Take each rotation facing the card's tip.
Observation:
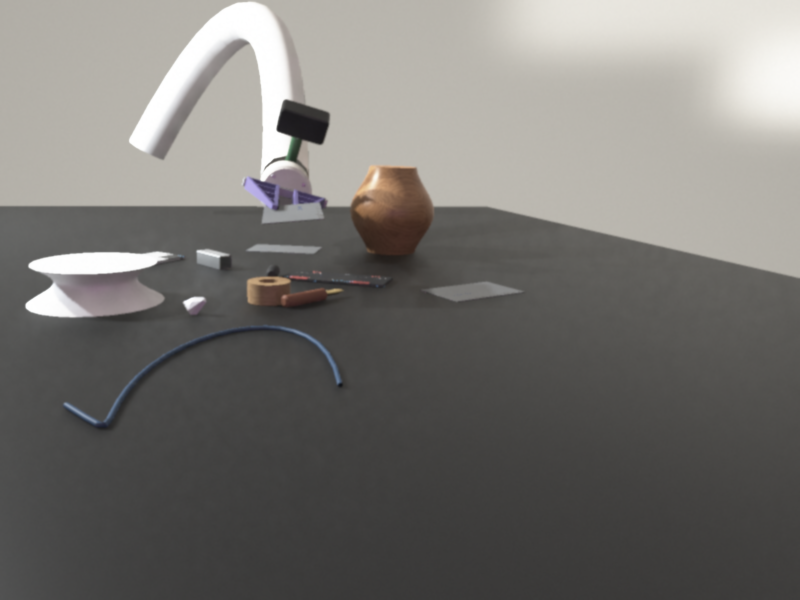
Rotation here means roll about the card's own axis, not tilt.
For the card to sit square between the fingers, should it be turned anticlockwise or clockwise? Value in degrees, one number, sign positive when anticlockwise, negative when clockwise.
-20
